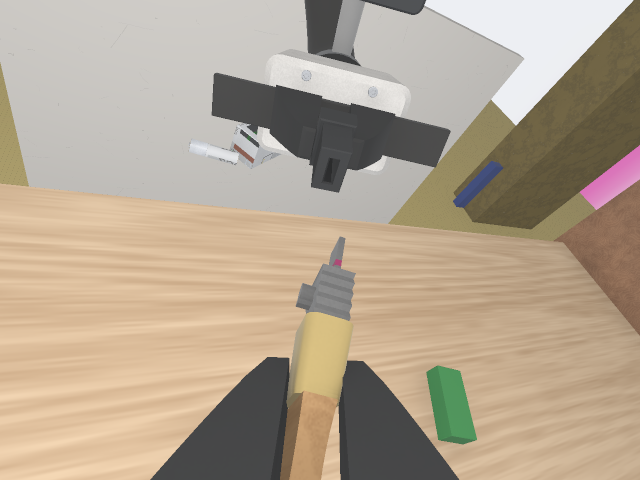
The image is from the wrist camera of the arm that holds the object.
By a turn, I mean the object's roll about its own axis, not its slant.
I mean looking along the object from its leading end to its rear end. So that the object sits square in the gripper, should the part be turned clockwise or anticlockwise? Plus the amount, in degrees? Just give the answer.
clockwise, 14°
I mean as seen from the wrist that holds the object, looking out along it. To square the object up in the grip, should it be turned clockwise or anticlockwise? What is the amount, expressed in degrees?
anticlockwise, 14°
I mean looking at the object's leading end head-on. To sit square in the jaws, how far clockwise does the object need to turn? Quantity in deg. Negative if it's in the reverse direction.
+14
